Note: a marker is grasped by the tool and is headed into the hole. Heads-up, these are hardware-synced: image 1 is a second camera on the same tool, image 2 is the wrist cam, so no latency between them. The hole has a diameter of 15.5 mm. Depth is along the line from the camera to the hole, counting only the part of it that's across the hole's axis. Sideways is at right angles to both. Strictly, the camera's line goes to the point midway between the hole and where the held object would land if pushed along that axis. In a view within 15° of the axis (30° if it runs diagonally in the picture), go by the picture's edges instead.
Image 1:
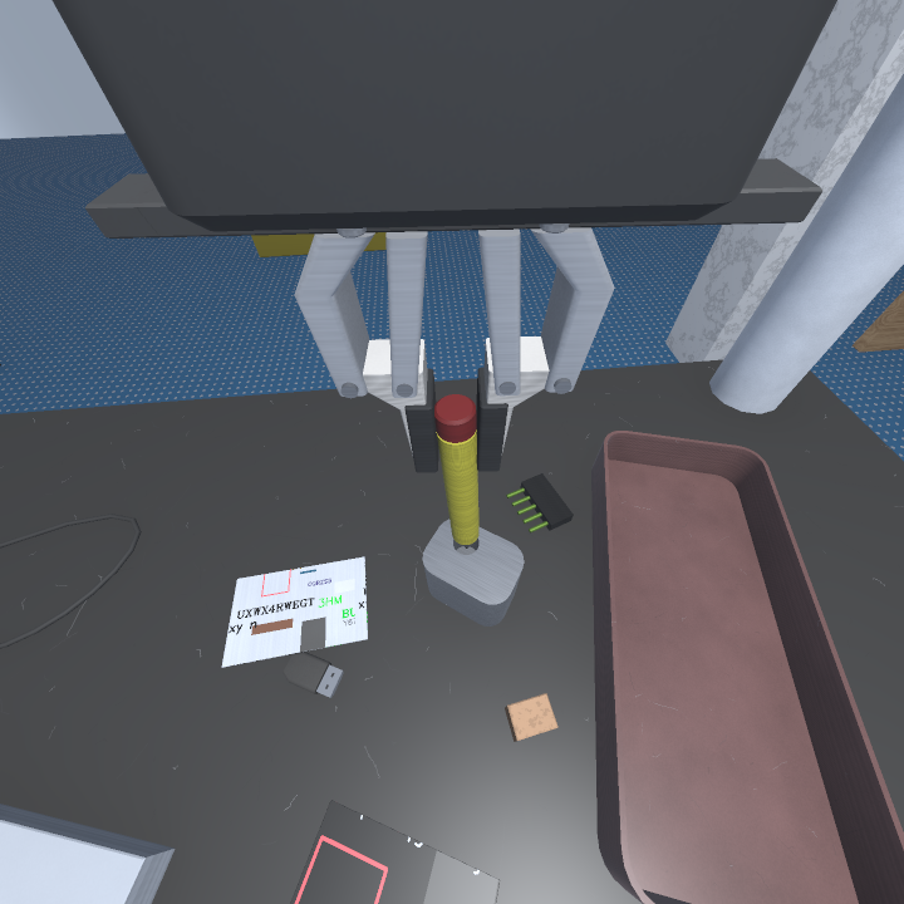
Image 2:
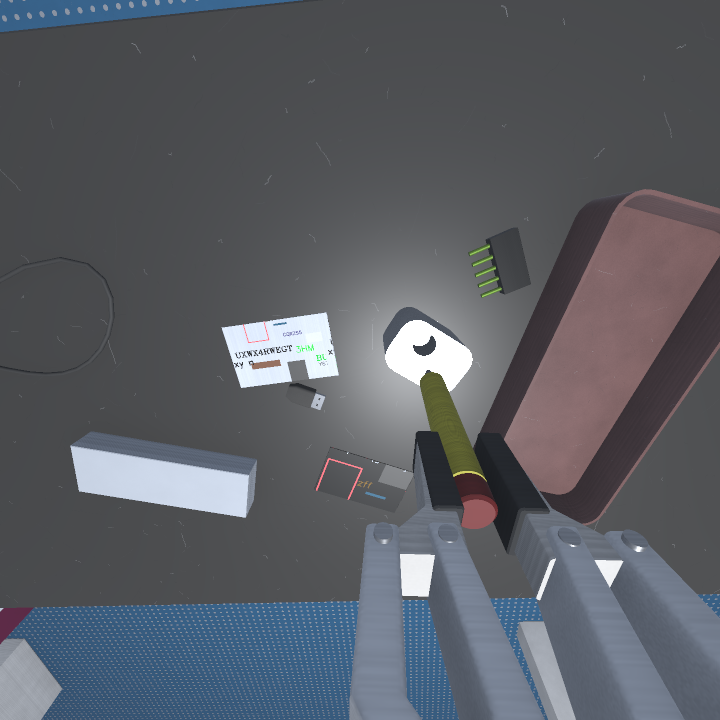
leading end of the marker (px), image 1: [466, 547]
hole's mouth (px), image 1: [466, 542]
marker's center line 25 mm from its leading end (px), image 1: [465, 526]
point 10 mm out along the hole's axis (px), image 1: [466, 534]
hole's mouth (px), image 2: [424, 344]
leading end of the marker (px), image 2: [427, 370]
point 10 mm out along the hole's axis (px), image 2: [427, 349]
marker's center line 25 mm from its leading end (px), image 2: [433, 388]
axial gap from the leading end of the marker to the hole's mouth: 17.2 mm
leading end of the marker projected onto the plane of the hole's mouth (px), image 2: [423, 360]
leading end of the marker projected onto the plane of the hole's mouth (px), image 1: [466, 560]
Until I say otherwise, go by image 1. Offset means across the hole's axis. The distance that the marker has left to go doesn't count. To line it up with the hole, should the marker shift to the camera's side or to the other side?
the other side
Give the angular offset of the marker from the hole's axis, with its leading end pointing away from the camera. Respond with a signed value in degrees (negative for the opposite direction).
1
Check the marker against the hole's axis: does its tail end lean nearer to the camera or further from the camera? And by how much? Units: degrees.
1° nearer
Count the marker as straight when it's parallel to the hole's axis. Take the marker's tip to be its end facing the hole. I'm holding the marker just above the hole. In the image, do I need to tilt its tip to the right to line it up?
No
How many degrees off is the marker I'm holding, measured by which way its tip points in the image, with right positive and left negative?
3°
